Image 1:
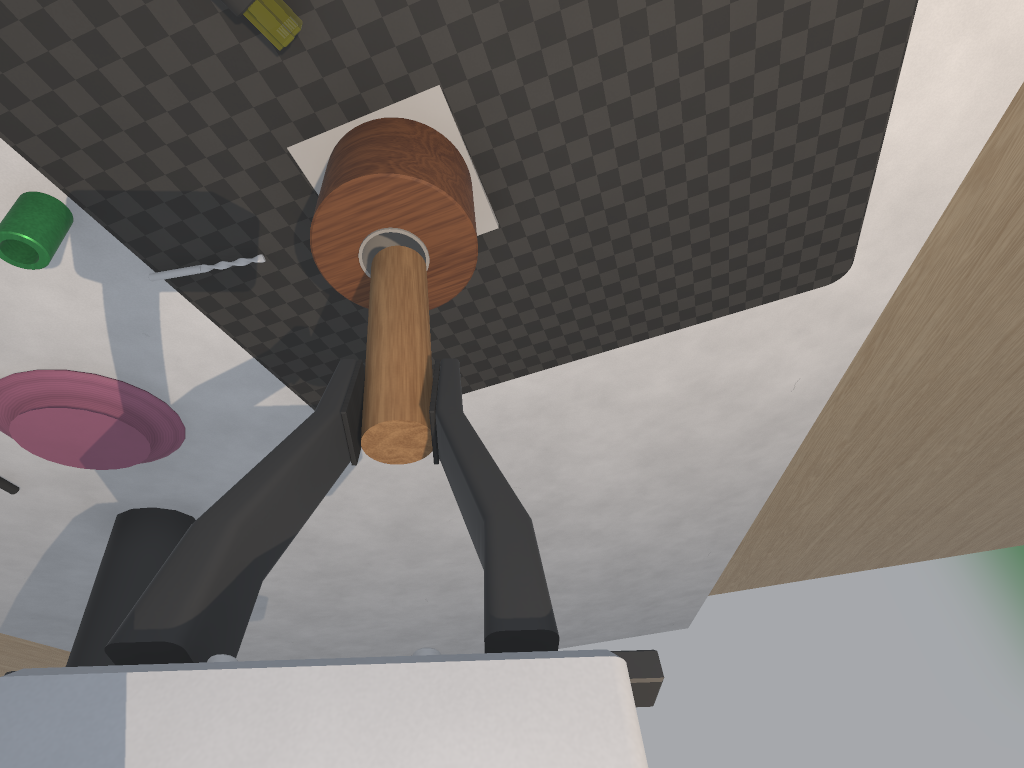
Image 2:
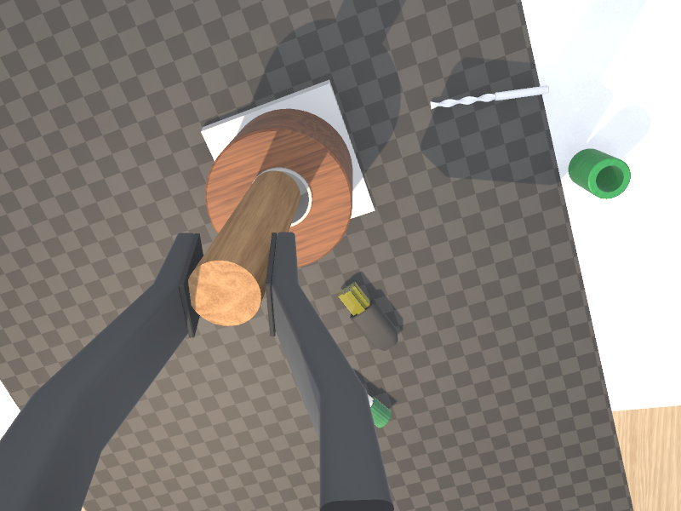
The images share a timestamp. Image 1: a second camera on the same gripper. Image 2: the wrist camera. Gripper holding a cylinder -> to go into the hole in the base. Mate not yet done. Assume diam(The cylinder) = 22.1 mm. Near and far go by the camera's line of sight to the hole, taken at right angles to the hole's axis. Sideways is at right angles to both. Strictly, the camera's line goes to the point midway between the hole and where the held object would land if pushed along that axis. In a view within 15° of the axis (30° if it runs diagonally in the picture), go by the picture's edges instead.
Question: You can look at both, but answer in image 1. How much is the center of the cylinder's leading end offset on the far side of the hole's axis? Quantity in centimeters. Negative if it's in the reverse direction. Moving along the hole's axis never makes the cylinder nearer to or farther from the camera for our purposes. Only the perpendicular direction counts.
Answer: 0.2
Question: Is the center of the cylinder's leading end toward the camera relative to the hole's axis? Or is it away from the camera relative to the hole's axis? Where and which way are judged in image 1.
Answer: Away
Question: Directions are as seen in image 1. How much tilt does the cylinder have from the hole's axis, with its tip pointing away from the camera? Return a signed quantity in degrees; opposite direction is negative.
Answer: 1.1
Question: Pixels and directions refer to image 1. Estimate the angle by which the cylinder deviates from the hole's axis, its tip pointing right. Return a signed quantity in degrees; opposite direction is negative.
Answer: -2.2
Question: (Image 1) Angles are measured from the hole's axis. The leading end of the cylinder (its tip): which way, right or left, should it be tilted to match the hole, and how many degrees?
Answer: Right, 2.2°
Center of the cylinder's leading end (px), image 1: (399, 269)
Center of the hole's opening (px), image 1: (394, 259)
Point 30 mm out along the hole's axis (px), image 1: (390, 307)
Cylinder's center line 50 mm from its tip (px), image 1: (399, 353)
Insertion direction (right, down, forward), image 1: [-0.10, -0.74, 0.67]
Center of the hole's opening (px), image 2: (280, 198)
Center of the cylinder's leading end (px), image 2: (275, 194)
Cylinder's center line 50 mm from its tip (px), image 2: (251, 240)
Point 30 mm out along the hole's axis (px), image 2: (271, 223)
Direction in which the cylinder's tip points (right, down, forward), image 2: [0.05, -0.43, 0.90]
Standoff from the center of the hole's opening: 0.3 cm
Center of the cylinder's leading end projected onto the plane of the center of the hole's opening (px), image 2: (276, 192)
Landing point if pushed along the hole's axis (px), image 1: (399, 265)
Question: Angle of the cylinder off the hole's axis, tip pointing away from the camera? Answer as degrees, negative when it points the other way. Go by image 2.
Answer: -1.5
